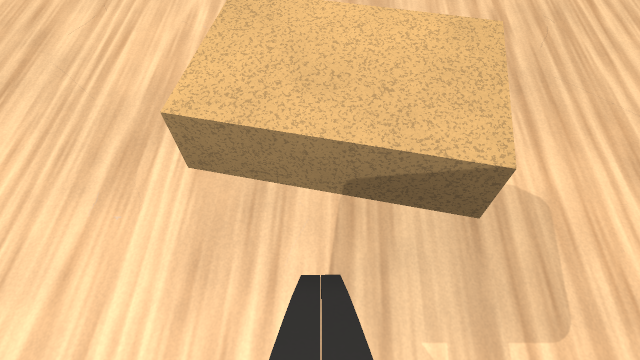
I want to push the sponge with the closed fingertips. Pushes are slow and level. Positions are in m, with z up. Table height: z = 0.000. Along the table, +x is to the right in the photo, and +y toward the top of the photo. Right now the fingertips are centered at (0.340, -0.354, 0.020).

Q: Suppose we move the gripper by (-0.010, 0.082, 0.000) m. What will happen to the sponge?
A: It slides, and turns clockwise by about 35° (seen from above).

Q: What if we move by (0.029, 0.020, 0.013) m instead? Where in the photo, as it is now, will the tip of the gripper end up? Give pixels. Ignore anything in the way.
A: (450, 174)
